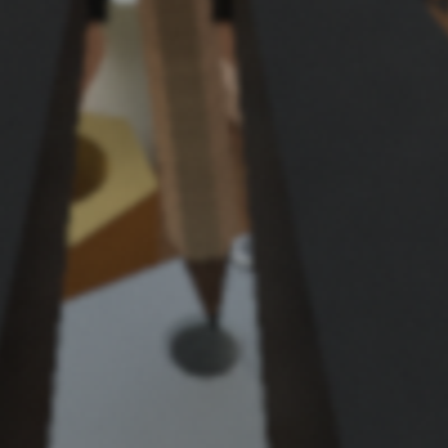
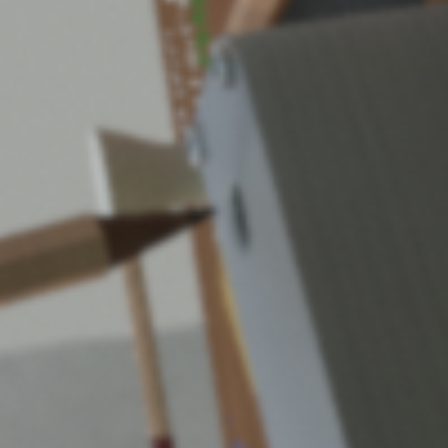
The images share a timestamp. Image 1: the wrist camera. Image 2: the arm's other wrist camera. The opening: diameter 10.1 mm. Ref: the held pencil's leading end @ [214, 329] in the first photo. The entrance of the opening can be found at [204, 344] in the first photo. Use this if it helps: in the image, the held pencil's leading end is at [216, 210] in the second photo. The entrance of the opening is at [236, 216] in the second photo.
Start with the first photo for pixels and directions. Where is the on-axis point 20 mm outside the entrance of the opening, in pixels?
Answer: [207, 227]

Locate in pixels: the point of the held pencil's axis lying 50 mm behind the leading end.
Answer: [180, 38]

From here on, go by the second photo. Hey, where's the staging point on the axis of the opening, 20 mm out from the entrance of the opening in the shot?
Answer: [100, 236]

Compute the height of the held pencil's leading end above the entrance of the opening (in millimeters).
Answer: 2.8 mm

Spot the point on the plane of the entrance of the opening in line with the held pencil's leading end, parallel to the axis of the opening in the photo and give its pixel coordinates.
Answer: [235, 207]

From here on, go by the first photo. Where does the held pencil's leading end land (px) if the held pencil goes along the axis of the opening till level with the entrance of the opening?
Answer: [214, 345]

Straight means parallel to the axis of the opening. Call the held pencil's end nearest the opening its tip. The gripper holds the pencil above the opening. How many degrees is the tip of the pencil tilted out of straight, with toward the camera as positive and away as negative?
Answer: -6°

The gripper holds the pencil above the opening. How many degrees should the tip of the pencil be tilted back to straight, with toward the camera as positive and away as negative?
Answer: +6°

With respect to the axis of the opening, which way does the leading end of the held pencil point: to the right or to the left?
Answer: right

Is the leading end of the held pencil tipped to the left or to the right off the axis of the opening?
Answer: right

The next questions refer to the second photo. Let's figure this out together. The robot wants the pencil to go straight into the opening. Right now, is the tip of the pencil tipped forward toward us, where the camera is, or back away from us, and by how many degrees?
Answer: Back away from us, 4 degrees.

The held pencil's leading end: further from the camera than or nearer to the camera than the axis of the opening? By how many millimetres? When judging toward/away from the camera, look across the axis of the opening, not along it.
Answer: nearer, 0.4 mm
